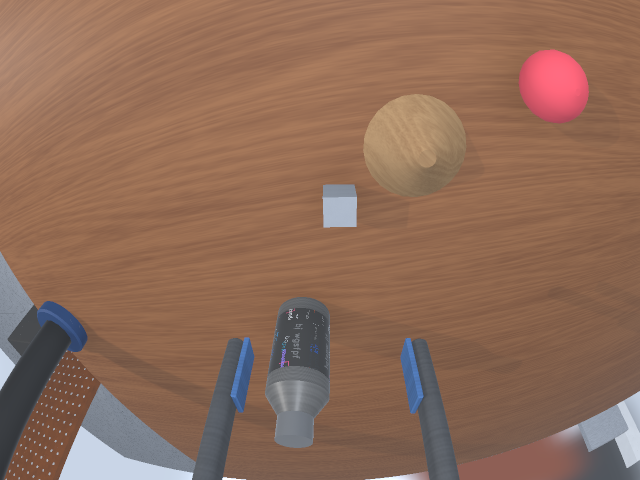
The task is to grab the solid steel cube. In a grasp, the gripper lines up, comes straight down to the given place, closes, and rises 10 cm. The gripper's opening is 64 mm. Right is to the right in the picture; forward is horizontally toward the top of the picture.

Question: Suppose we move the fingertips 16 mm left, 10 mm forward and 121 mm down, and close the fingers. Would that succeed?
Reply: No.
